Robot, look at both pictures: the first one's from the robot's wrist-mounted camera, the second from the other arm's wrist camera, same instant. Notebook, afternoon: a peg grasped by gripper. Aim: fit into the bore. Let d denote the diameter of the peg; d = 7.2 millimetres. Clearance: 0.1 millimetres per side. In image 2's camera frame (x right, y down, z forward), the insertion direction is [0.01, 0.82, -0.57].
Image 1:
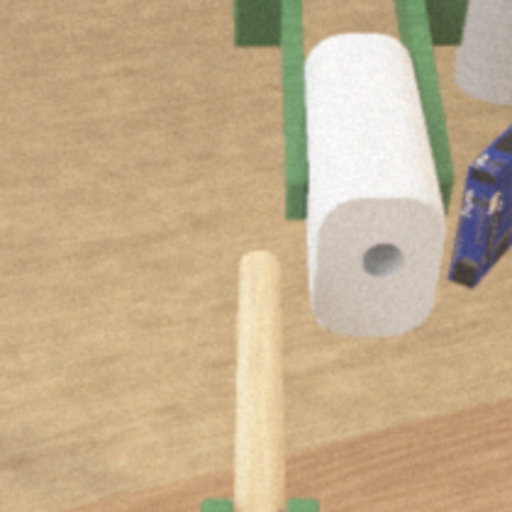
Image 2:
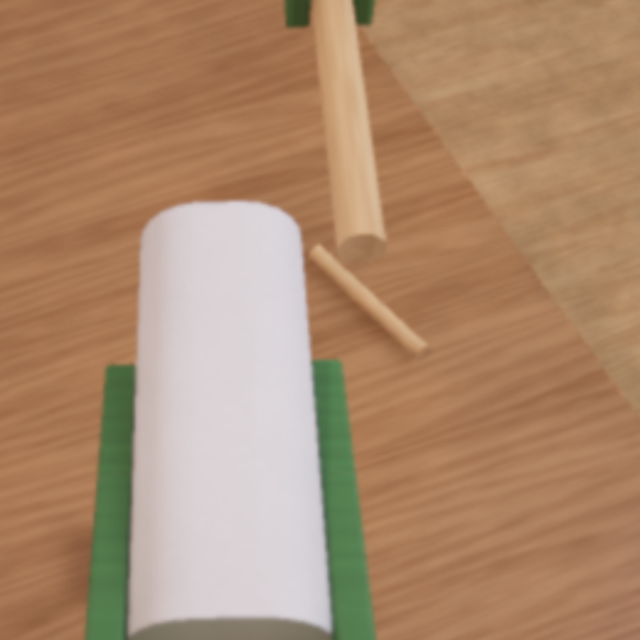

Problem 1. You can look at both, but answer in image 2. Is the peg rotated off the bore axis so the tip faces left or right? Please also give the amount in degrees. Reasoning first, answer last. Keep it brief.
Tip at (361, 249)
50 mm back along its center line: (334, 28)
If it were straight, that would be at (334, 28)
The difference has a component of 0.0 px left
At about 5.74 px/mm, that's 0.0 / 5.74 = 0.0 mm
Its rear end leans asin(0.0 / 50) = 0° that way
Final answer: 0°
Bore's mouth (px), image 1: (382, 260)
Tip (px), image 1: (259, 267)
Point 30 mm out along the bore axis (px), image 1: (398, 376)
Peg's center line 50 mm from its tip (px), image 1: (259, 480)
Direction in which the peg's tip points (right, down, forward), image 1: [0.01, -0.73, 0.68]
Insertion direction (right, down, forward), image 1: [0.01, -0.73, 0.68]
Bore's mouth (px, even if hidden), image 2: (214, 262)
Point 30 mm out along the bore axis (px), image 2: (212, 119)
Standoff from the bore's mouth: 1.8 mm
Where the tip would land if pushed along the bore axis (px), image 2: (362, 258)
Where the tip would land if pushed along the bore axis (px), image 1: (259, 261)
